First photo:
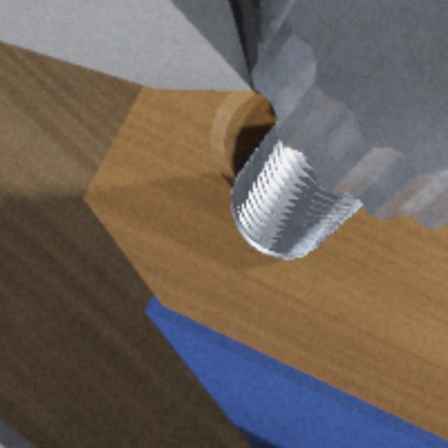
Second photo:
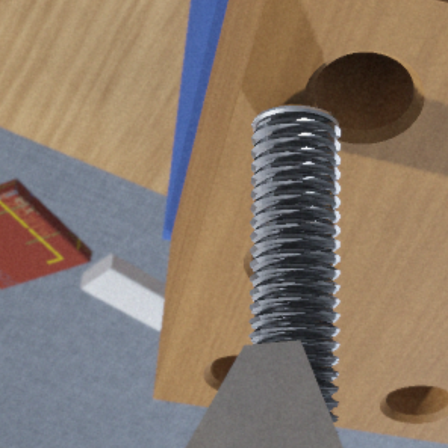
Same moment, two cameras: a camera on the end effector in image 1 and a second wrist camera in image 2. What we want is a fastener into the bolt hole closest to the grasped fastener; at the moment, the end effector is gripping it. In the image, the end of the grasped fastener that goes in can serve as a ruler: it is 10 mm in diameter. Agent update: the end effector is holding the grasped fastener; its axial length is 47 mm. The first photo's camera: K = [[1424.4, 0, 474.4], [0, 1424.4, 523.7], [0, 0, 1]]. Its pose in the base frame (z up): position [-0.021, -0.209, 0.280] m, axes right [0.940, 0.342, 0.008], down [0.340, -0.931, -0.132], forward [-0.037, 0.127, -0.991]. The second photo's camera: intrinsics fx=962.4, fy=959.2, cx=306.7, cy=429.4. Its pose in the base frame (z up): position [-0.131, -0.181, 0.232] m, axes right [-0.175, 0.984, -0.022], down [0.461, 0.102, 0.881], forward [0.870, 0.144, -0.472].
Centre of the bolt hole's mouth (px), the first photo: [280, 138]
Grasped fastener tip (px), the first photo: [280, 208]
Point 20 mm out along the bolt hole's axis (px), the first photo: [249, 40]
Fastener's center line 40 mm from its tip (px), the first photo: [429, 44]
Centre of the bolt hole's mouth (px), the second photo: [363, 100]
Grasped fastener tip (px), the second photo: [296, 122]
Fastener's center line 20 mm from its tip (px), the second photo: [294, 297]
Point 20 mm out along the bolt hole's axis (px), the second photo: [364, 242]
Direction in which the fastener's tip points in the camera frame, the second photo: [0.01, -0.99, 0.11]
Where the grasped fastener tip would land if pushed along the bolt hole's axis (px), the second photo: [296, 110]
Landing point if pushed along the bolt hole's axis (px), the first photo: [282, 215]
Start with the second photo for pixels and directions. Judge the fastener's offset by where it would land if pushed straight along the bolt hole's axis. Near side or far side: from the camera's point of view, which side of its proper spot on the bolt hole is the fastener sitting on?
Far side
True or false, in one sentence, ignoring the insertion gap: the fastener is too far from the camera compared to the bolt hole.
True, it is too far from the camera.
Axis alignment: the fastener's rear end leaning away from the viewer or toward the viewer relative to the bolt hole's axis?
Away
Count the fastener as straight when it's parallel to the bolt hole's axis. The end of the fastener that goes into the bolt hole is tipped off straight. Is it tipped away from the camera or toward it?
toward
